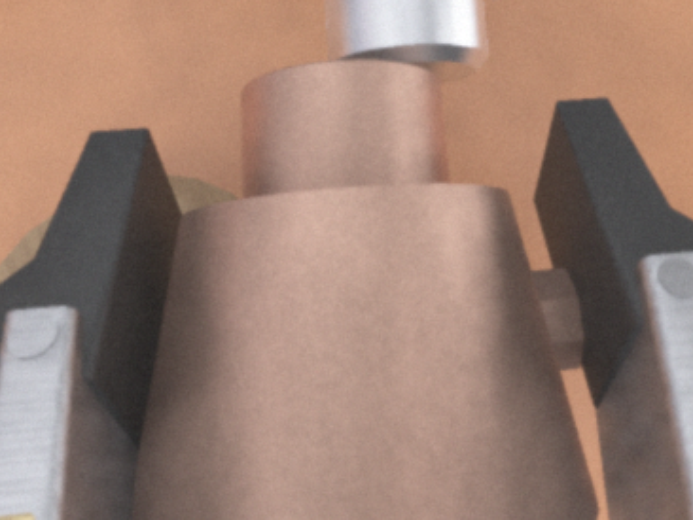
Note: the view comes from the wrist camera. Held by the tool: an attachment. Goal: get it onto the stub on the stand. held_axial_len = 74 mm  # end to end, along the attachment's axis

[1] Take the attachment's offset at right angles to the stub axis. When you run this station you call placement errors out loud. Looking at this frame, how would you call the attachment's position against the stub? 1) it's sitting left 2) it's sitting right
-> 1

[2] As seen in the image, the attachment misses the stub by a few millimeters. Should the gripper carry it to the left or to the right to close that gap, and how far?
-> To the right, 10.2 mm

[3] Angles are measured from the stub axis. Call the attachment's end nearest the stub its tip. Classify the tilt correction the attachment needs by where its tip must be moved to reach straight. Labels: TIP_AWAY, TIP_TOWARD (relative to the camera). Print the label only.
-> TIP_TOWARD

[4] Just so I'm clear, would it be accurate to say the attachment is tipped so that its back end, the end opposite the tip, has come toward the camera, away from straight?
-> Yes

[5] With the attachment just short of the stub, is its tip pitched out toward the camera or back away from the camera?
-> Back away from the camera
